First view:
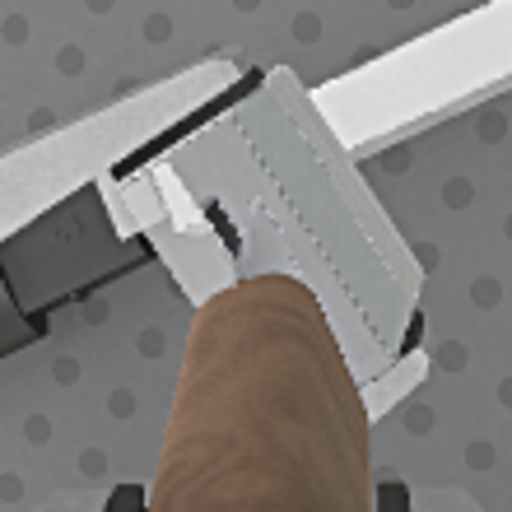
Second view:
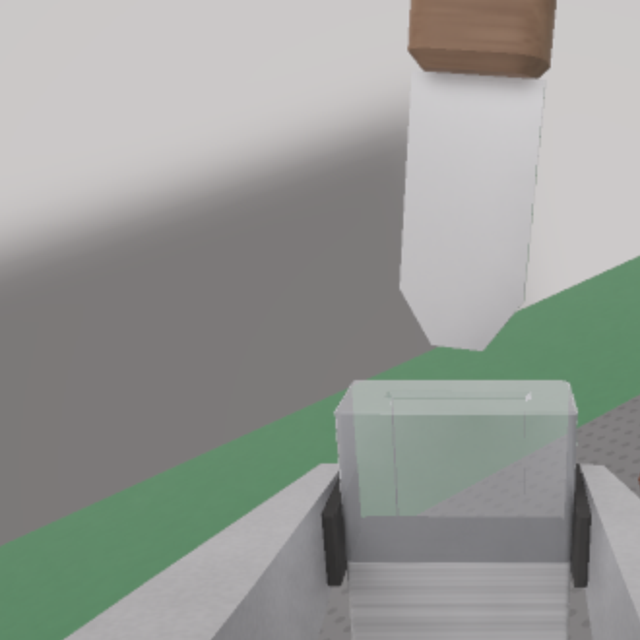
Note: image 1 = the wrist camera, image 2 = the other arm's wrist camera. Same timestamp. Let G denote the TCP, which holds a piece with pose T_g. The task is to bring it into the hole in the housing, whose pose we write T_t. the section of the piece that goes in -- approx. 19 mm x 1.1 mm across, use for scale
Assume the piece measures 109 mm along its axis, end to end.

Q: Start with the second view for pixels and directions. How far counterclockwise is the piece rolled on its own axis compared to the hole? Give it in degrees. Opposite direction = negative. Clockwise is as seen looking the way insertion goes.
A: -11

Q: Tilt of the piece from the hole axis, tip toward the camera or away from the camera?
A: Toward

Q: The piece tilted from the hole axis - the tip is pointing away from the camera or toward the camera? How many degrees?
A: Toward, 5 degrees

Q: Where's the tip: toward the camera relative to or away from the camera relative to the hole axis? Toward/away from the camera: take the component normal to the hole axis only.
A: Away

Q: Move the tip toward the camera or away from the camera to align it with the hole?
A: Toward
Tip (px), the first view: [291, 261]
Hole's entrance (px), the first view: [256, 279]
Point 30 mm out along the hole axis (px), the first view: [206, 355]
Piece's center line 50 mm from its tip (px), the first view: [277, 415]
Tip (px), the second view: [457, 347]
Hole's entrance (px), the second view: [458, 394]
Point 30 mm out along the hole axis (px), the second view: [455, 180]
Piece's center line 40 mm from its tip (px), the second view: [479, 60]
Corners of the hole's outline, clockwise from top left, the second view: [392, 392], [525, 393], [525, 397], [390, 396]
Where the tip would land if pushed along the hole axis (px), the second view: [457, 383]
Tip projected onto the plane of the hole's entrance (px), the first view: [298, 249]
